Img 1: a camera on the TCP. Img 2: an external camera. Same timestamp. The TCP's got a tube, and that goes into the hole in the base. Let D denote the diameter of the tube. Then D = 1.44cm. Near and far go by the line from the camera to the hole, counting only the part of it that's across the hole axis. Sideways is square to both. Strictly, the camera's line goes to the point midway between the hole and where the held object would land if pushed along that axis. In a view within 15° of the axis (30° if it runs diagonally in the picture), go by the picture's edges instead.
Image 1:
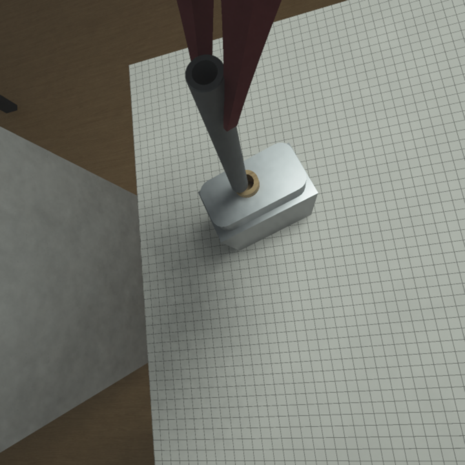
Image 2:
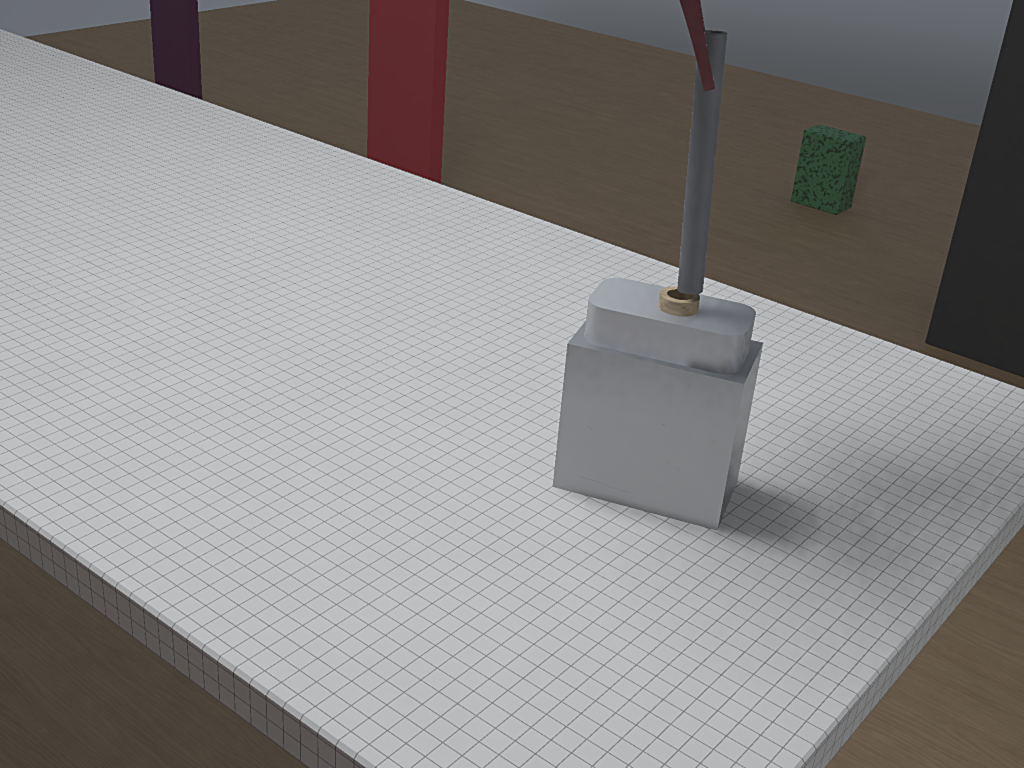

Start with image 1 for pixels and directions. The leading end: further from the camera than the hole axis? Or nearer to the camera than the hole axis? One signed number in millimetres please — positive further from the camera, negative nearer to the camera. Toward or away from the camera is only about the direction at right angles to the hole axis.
-0.4

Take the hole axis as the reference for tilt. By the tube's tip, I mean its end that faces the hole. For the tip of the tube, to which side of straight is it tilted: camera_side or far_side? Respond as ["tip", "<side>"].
["tip", "far_side"]

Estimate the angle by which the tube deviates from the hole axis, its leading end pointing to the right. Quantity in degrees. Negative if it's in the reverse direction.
-4

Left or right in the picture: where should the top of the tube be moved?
Left
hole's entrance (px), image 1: (245, 182)
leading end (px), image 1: (239, 184)
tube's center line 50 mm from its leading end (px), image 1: (233, 163)
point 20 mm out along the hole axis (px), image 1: (241, 174)
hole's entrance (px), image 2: (680, 294)
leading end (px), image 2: (690, 290)
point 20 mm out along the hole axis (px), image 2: (684, 261)
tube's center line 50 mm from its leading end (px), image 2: (697, 202)
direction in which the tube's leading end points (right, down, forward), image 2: [-0.03, 0.92, 0.39]
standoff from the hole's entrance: 3.6 mm
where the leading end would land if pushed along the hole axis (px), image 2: (689, 296)
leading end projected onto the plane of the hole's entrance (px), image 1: (240, 185)

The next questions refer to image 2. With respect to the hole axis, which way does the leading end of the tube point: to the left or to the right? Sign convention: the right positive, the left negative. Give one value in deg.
3

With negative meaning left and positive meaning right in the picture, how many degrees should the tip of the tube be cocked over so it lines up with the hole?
-3°

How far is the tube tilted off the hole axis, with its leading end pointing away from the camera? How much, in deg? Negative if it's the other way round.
-5

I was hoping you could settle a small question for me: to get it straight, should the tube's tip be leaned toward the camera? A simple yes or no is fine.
No
